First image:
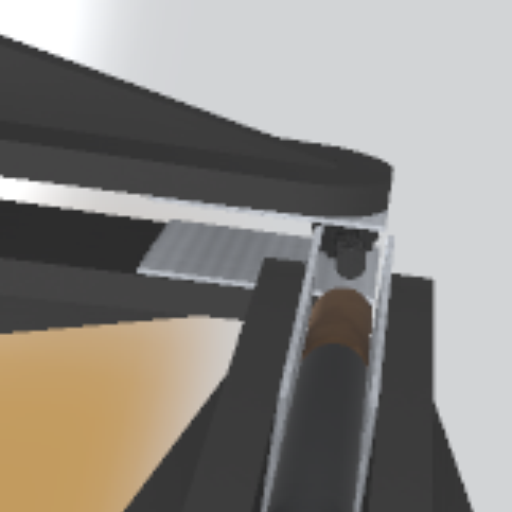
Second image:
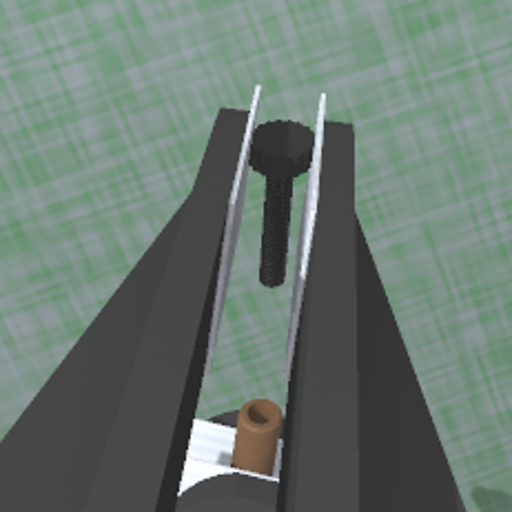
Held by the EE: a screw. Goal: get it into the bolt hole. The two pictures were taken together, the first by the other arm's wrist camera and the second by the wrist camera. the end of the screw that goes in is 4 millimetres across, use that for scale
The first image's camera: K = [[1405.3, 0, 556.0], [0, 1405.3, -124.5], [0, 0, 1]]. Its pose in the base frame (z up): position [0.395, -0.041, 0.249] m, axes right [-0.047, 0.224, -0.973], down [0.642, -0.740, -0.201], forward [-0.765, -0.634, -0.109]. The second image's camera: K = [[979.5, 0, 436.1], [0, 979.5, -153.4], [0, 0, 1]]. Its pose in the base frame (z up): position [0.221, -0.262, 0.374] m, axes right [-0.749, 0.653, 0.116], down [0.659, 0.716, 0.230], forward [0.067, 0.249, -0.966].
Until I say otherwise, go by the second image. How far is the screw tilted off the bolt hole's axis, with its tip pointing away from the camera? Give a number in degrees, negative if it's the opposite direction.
4
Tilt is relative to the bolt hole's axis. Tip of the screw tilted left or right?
Right
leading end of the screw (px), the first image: [350, 264]
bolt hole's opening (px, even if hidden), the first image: [341, 316]
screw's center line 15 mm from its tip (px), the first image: [347, 237]
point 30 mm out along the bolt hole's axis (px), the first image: [354, 237]
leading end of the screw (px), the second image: [272, 279]
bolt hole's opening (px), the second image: [260, 413]
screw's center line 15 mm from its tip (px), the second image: [278, 192]
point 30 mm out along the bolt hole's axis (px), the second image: [288, 240]
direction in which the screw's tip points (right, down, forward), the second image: [-0.11, 0.96, 0.27]
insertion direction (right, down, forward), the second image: [-0.17, 0.96, 0.20]
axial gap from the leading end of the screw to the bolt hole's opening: 23 mm
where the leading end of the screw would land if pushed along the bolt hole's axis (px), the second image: [251, 411]
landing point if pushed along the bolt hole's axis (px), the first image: [340, 330]
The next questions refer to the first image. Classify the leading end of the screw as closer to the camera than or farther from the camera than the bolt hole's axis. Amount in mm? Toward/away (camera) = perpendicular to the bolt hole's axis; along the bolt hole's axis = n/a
2 mm farther
